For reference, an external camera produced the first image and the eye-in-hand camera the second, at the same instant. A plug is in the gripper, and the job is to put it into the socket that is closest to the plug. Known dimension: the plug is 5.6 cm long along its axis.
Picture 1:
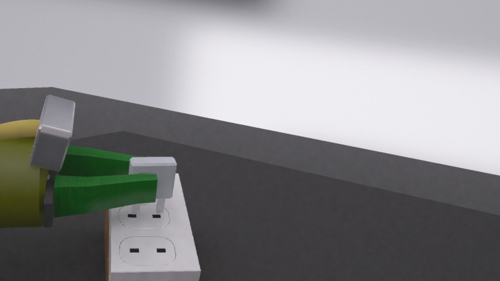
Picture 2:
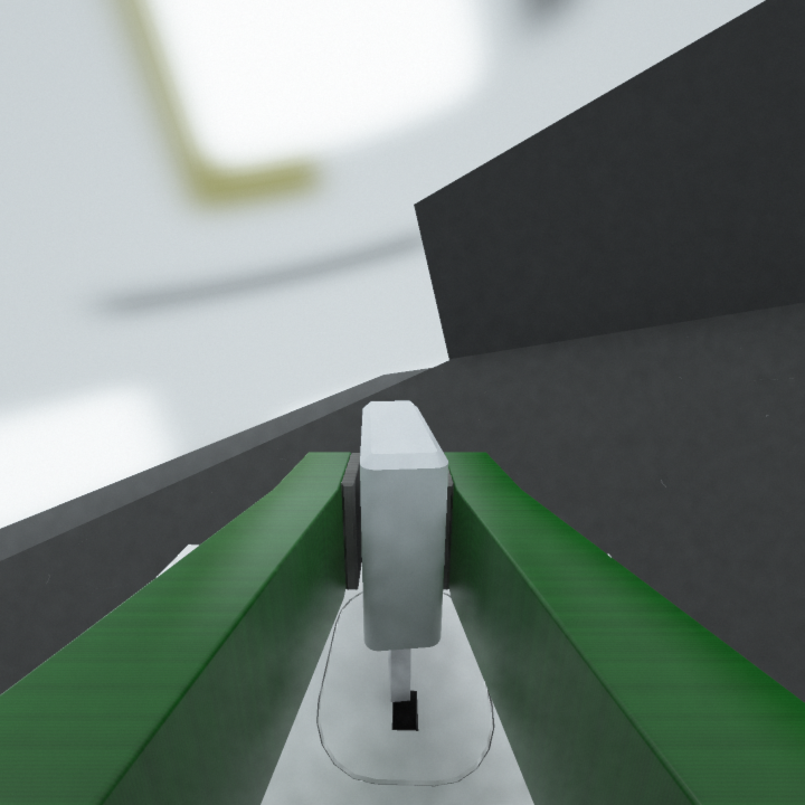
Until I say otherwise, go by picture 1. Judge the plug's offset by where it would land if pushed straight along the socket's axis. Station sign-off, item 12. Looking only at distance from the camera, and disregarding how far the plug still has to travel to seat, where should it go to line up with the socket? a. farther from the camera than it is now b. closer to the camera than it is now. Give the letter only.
b
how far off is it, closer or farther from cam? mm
farther, 2.8 mm
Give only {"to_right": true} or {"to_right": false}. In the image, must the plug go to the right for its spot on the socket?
{"to_right": false}
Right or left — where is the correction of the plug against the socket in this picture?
Left
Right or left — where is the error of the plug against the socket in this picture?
Right
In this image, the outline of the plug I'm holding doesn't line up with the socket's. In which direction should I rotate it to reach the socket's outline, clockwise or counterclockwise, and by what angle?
Clockwise, 6°.
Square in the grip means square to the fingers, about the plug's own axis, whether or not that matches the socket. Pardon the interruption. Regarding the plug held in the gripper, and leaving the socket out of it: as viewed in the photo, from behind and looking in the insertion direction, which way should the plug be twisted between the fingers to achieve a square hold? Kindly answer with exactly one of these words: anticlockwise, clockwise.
clockwise
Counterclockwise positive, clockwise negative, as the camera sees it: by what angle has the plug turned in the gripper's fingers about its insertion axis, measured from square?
5°
